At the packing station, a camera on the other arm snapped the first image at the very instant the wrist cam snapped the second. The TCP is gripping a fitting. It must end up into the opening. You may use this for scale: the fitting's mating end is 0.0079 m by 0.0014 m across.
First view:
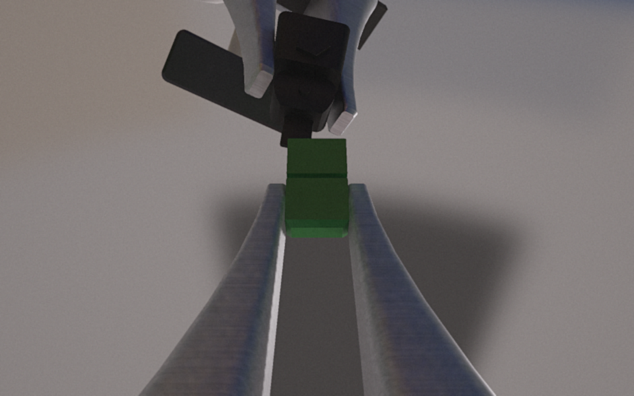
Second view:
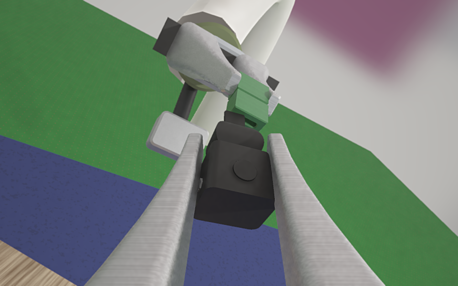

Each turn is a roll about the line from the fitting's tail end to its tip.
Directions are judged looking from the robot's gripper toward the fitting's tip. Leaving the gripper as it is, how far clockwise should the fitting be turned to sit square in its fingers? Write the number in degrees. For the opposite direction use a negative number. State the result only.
-20
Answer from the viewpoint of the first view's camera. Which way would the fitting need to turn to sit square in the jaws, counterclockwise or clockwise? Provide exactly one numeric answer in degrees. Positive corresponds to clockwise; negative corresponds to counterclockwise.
20
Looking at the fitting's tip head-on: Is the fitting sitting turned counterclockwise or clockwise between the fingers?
Counterclockwise
